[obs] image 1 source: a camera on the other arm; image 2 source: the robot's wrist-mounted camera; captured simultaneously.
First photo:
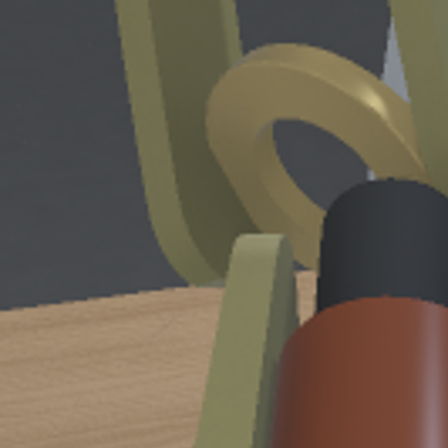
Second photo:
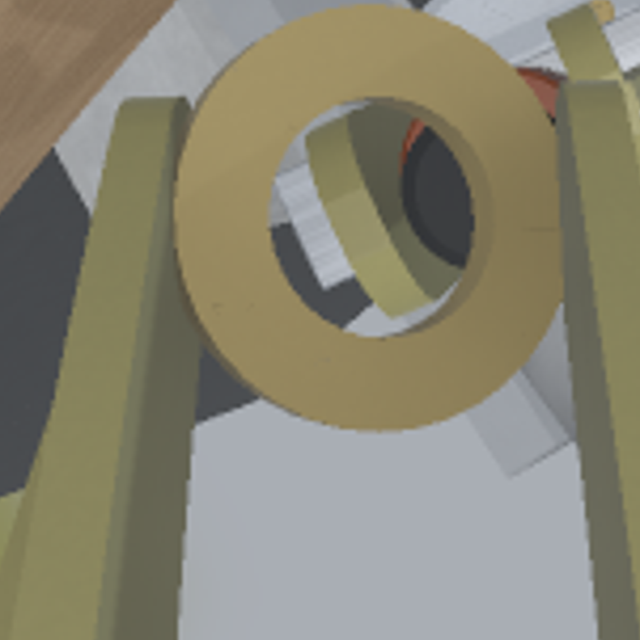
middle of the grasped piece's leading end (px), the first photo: [319, 185]
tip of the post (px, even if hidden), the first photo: [393, 224]
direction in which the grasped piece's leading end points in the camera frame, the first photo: [-0.50, 0.63, -0.59]
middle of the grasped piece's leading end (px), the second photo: [367, 219]
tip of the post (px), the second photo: [485, 188]
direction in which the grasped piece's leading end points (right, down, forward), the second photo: [-0.43, 0.13, 0.89]
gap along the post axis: 10.0 mm
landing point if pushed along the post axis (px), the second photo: [384, 208]
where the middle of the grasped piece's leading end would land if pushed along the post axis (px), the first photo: [314, 240]
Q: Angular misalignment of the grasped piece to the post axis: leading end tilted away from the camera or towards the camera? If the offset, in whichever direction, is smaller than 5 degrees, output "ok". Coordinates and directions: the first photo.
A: away
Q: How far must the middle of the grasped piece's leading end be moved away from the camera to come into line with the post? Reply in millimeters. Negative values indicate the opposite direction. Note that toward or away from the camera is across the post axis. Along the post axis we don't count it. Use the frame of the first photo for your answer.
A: -3.1
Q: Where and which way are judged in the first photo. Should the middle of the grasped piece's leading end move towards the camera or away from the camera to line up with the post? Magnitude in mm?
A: 3.1 mm towards
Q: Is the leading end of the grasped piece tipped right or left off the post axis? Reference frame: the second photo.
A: left
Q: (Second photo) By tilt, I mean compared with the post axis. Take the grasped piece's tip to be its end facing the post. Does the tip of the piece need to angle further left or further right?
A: Further right
